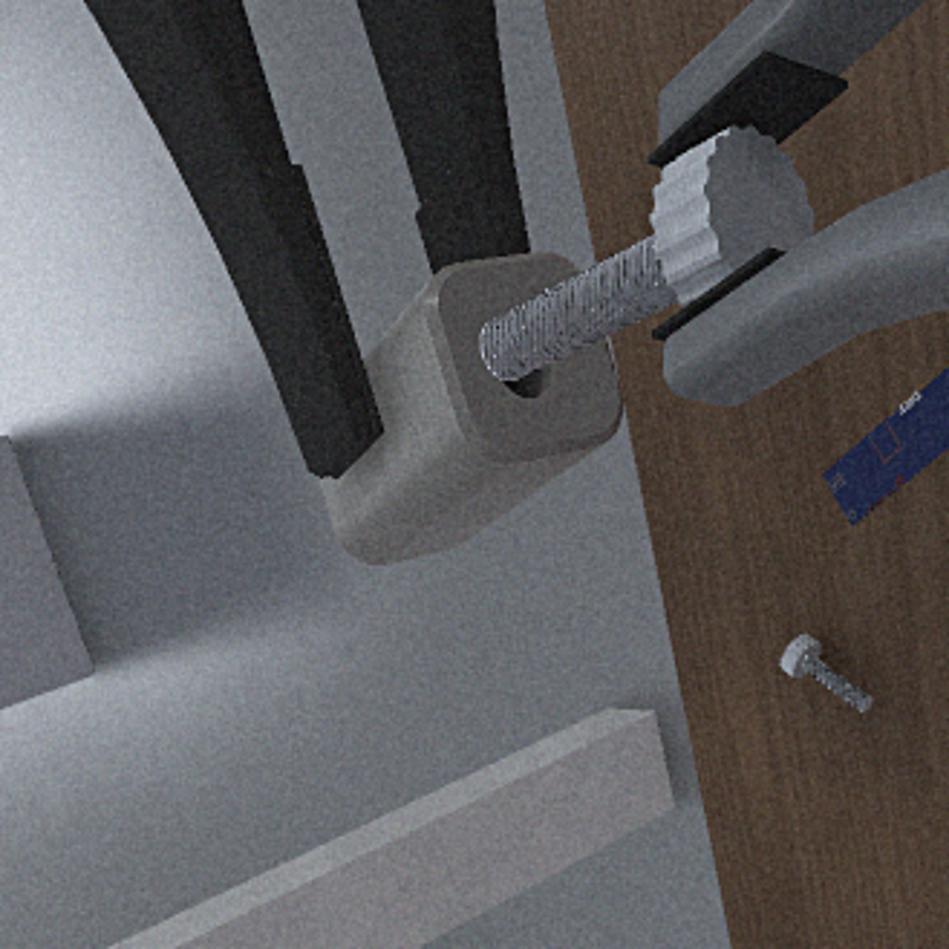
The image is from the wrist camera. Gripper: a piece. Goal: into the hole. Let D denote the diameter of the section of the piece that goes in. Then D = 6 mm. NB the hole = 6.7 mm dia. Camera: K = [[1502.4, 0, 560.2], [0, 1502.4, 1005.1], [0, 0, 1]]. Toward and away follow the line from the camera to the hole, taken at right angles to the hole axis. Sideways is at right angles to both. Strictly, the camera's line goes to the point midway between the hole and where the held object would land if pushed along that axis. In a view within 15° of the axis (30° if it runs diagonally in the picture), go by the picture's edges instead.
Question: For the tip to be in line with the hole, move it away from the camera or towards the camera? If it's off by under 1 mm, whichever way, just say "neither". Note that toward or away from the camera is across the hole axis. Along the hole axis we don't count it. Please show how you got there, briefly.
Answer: Tip at [501, 351], hole at [524, 368]
Gap along the axis ≈ 19.5 mm
Pushed straight in, it lands at [428, 421]
Its miss has a component of 108.1 px towards the camera
Scale that way ≈ 7.79 px/mm
Offset = 108.1 / 7.79 = 13.9 mm
So: Away

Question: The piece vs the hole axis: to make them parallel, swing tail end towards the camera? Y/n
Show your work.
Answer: Tip at [501, 351]
30 mm back along its center line: [731, 234]
If it were straight, that would be at [653, 206]
The difference has a component of 56.8 px away from the camera
At about 9.91 px/mm, that's 56.8 / 9.91 = 5.7 mm
Its tail end leans asin(5.7 / 30) = 11° that way, so its tip points towards the camera
So: Yes

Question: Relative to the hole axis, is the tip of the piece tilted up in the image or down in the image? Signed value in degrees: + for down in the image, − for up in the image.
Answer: -11
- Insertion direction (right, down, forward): [-0.45, 0.00, 0.90]
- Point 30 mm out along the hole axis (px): [657, 249]
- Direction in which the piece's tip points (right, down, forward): [-0.67, 0.00, 0.74]
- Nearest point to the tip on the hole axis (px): [605, 295]
